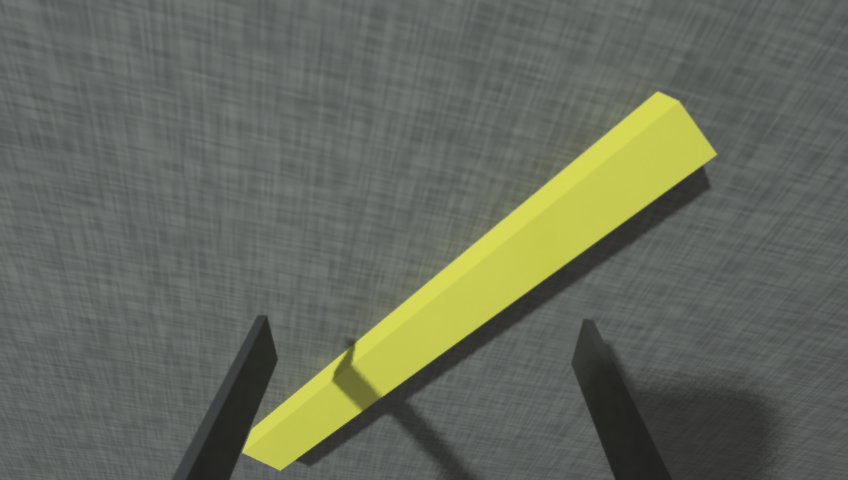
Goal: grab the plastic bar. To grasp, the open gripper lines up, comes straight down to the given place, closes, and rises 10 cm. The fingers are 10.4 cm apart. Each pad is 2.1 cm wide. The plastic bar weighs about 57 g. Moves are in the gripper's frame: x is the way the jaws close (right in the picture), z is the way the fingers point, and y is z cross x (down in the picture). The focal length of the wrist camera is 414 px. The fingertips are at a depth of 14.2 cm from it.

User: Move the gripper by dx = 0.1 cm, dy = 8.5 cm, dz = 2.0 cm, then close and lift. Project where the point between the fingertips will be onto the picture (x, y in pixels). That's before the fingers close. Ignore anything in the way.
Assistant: (425, 435)

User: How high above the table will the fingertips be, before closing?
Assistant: 0.6 cm

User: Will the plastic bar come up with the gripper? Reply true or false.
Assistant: false

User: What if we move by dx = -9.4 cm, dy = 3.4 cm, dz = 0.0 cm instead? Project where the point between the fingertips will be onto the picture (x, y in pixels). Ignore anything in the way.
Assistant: (179, 399)

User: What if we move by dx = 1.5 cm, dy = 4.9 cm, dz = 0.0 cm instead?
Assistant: (461, 428)
